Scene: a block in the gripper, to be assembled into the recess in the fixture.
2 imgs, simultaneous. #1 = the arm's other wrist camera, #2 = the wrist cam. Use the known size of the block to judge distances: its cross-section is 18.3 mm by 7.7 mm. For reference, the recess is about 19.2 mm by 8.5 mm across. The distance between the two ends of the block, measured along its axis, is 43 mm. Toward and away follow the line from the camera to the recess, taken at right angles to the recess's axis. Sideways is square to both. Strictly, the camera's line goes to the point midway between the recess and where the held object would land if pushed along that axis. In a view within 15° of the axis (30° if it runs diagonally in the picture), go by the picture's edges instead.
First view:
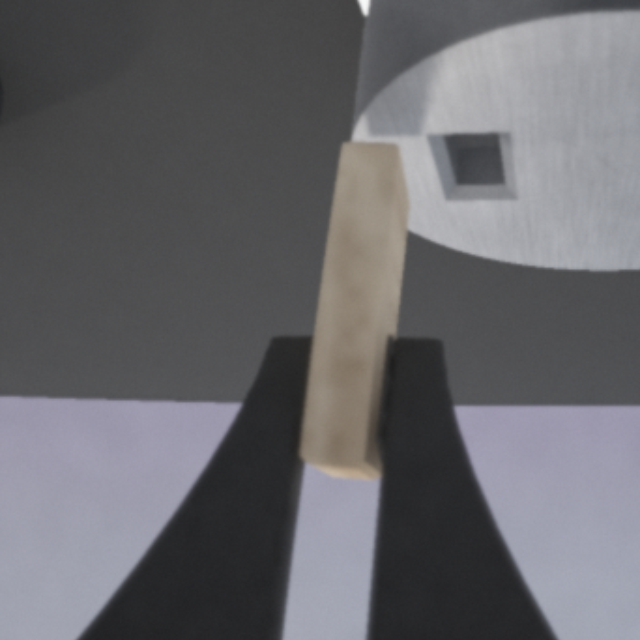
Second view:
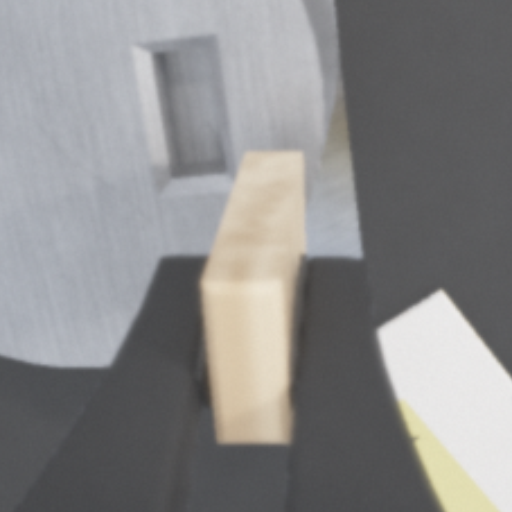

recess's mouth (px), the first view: (475, 169)
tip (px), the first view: (379, 170)
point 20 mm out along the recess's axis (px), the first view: (471, 287)
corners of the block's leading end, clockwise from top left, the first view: (351, 141), (394, 143), (404, 195), (366, 193)
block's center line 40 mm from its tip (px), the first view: (346, 451)
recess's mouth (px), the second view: (186, 117)
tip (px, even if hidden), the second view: (277, 213)
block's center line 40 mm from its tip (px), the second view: (249, 356)
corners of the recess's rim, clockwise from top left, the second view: (147, 56), (205, 49), (224, 178), (168, 183)
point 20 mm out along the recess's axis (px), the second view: (152, 162)
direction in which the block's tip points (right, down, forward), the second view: [-0.06, -0.40, 0.91]
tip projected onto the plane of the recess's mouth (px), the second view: (282, 196)
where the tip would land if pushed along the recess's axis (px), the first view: (382, 130)
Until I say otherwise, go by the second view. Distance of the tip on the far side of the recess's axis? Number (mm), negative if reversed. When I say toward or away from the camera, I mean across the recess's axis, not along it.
3.9
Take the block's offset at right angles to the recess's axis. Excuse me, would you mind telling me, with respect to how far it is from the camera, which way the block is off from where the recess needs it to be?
Too far from the camera
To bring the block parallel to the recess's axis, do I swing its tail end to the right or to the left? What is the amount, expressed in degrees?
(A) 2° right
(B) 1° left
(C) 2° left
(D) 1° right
C
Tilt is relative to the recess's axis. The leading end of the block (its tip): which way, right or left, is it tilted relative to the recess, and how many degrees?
Left, 2°
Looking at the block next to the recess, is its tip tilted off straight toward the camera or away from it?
Its tip is tilted off away from the camera.
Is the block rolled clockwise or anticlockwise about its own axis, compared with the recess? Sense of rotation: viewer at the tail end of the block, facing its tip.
clockwise
